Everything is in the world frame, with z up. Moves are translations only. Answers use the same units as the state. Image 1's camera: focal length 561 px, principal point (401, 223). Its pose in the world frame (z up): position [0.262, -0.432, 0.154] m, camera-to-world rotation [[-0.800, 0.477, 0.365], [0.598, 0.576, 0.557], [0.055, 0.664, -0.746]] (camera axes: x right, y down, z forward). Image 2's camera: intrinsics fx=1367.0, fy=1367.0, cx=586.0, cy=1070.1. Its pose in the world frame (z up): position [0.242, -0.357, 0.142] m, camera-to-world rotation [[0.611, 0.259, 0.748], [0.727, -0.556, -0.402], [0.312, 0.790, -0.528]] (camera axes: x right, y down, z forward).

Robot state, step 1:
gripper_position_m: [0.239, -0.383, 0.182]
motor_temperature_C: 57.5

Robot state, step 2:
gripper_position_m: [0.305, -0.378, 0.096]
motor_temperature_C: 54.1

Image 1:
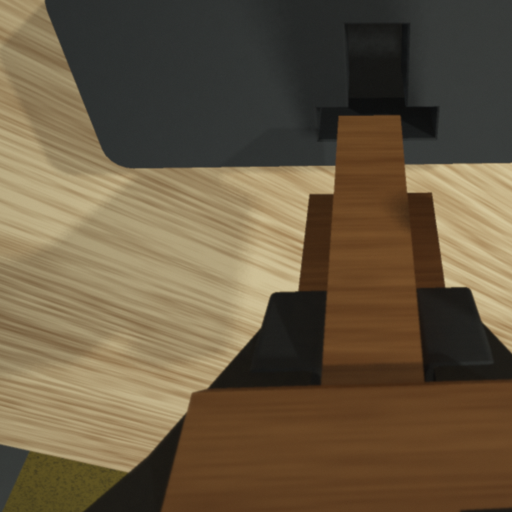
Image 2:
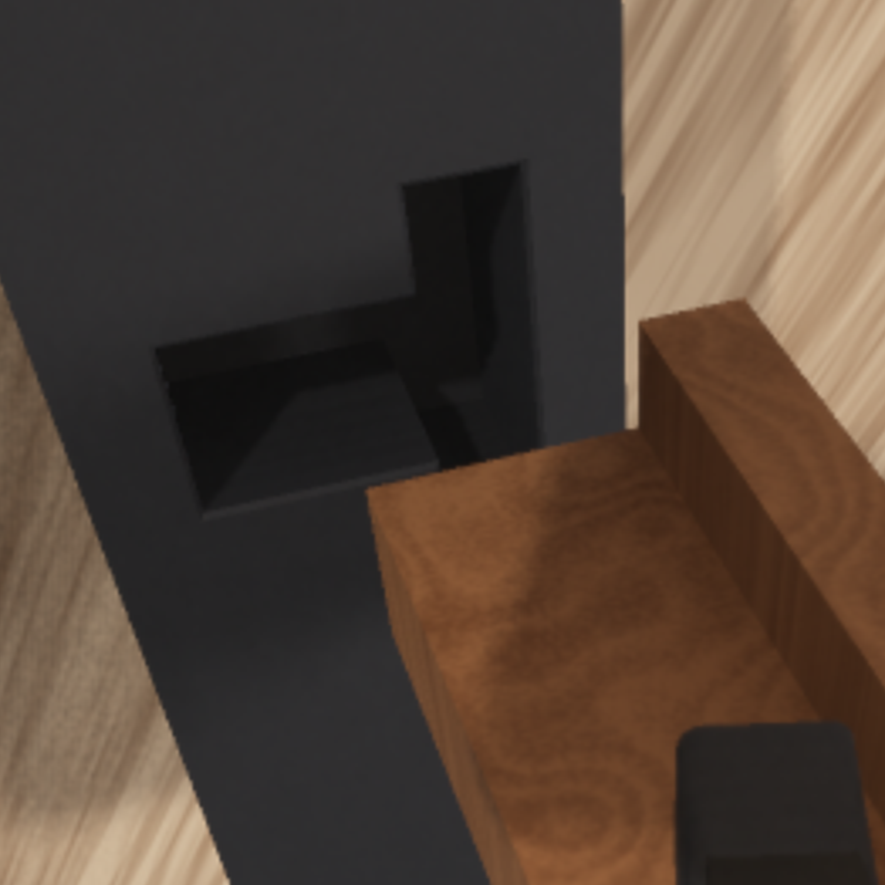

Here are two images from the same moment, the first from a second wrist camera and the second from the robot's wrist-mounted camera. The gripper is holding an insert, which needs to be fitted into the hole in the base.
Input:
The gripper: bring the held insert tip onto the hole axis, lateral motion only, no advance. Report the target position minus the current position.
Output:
[-0.008, -0.007, 0.000]
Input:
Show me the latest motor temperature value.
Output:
54.1 C
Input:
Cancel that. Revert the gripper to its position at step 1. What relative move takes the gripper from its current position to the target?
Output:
[-0.066, -0.005, 0.086]
